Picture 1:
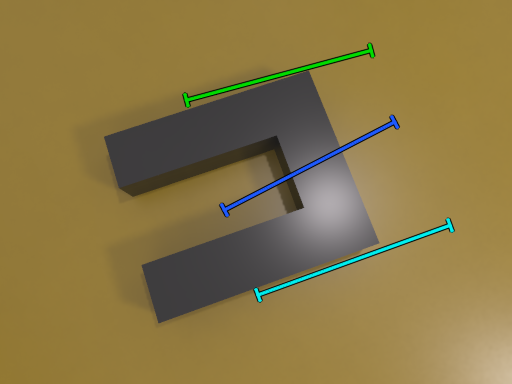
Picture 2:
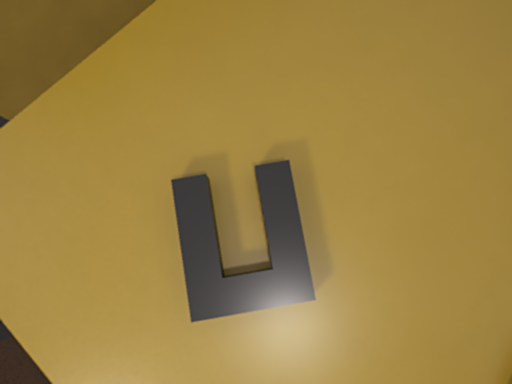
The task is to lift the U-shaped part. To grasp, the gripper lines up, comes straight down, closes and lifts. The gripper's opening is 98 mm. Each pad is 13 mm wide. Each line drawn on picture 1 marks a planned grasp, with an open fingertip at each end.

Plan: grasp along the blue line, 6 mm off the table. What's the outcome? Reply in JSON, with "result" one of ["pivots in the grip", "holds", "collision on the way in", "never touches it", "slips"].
{"result": "holds"}

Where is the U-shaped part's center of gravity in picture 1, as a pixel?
[250, 189]
